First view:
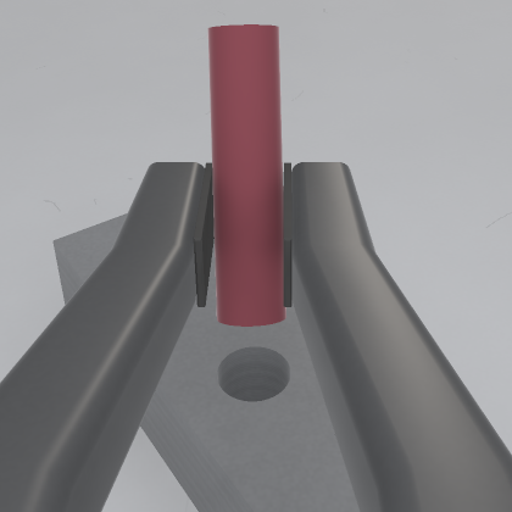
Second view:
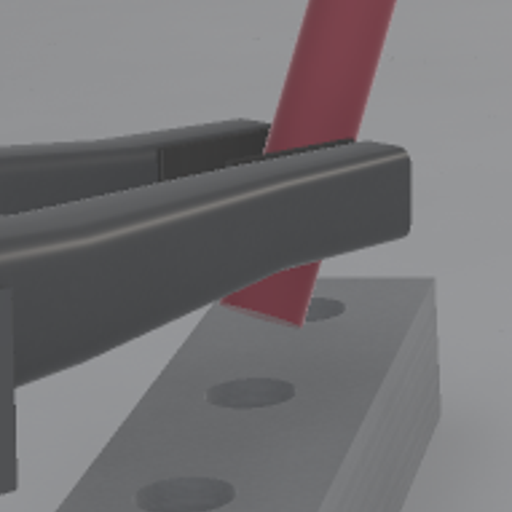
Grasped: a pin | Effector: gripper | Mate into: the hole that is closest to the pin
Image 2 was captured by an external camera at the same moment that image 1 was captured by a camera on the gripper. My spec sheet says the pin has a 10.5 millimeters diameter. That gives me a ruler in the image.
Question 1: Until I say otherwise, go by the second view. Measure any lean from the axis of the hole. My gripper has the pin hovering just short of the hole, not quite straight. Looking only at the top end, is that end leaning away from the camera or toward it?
Away from the camera.
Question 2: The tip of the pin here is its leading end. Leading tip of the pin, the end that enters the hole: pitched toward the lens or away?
Toward the lens
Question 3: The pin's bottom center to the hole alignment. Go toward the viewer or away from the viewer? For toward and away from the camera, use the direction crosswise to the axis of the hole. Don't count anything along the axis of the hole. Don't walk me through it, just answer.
Toward
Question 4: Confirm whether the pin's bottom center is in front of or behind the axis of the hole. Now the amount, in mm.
Behind, 2 mm
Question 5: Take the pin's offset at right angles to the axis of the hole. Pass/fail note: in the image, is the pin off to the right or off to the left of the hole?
Off to the right
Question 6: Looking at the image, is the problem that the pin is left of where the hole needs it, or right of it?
It's right of it.
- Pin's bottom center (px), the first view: (251, 317)
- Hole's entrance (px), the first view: (253, 373)
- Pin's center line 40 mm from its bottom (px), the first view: (244, 51)
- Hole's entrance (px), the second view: (250, 393)
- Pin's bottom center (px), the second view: (260, 316)
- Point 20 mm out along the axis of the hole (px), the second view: (240, 233)
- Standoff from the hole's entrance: 9 mm
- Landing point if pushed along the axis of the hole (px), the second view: (265, 387)
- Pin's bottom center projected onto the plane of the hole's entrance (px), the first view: (253, 360)
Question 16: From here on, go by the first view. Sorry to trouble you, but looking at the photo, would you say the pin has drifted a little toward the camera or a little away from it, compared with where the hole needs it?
away
